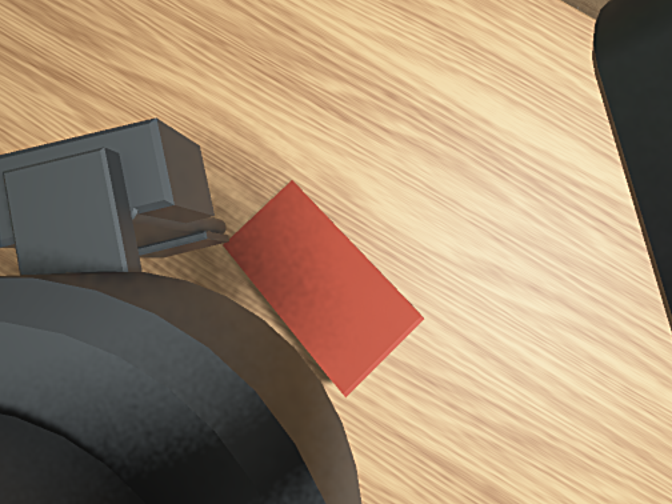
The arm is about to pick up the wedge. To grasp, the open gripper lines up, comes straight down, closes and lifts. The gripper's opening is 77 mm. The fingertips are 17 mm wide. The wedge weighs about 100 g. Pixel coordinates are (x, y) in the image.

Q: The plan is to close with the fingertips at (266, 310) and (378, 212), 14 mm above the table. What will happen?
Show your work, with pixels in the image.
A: Way in: clear.
The fingers overlap it by 9 mm from their tips.
Width at the pads: 51 mm
Once gripped, the pads press on it head-on.
Weight: about 100 g
Center of mass: (337, 298), 19 mm horizontally from the middle of where it's gripped
The pads can hold that.
Answer: It's held firmly, and lifts cleanly.
